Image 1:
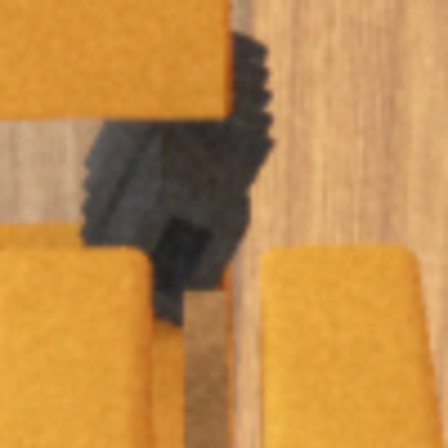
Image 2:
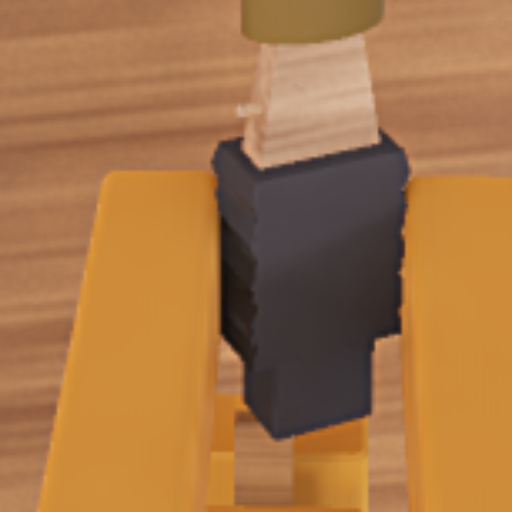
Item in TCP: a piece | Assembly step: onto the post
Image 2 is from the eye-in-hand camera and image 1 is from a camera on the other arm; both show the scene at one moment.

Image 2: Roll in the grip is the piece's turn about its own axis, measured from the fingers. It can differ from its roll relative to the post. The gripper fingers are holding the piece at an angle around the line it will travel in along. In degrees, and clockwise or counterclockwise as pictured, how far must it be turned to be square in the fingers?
27 degrees, clockwise
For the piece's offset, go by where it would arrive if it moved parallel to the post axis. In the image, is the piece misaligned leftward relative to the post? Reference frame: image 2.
No
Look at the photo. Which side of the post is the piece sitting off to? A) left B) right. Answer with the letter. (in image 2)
B
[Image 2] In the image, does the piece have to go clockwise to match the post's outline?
Yes.
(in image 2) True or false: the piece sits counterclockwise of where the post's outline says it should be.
True.
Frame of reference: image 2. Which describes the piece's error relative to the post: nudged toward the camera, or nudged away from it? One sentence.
It's nudged toward the camera.
